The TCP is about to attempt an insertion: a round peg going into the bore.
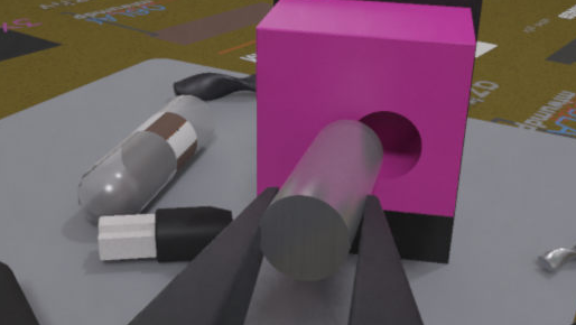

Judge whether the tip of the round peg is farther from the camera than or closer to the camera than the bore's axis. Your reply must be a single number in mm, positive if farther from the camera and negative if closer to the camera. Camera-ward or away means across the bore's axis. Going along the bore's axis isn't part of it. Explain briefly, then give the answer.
Tip at x=347, y=153, bore at x=384, y=145
Gap along the axis ≈ 2.8 mm
Pushed straight in, it lands at x=349, y=148
Its miss has a component of 10.6 px farther from the camera
Scale that way ≈ 4.14 px/mm
Offset = 10.6 / 4.14 = 2.6 mm
=> 2.6
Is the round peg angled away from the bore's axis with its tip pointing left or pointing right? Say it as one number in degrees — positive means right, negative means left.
4
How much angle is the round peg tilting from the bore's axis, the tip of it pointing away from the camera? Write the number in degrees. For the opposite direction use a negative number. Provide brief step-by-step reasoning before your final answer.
If it were straight, the round peg would be seen about 25° from end-on
It's seen about 21° from end-on
Its back end leans 25 - 21 = 4° closer to the camera, so its tip points farther from the camera
=> 4
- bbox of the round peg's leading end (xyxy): [313, 119, 383, 187]
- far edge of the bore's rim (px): x=377, y=178
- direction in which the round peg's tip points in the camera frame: [0.20, -0.34, 0.92]
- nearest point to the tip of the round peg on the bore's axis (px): x=383, y=150
